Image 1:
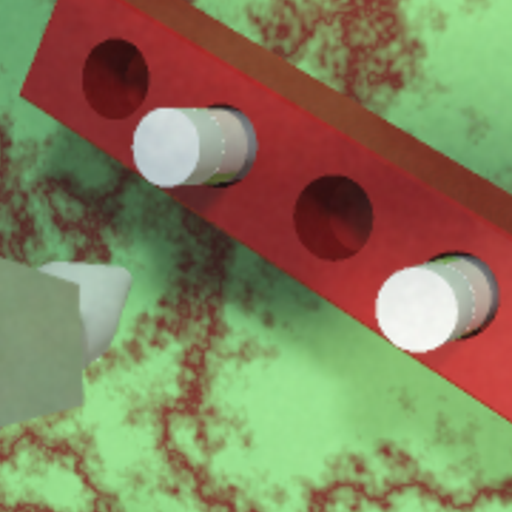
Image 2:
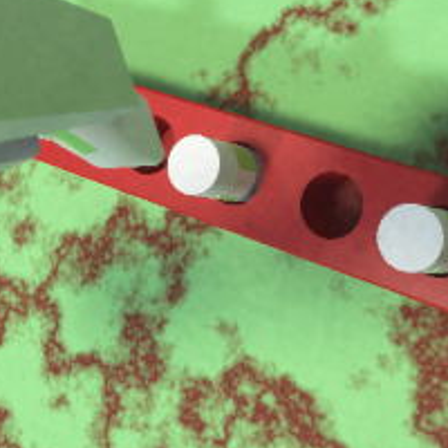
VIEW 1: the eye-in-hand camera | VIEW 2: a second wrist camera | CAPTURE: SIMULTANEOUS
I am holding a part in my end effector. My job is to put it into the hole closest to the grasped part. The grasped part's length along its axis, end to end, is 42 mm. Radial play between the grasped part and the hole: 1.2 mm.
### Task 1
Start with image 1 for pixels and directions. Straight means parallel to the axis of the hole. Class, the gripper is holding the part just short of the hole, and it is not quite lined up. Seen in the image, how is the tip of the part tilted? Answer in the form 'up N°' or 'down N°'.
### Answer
up 14°
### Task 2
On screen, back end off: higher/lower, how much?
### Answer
Lower, 14°
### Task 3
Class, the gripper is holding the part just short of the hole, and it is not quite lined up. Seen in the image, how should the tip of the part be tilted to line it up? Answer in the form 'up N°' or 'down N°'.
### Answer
down 14°
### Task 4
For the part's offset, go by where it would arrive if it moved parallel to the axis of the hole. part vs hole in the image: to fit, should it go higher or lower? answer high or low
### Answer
high
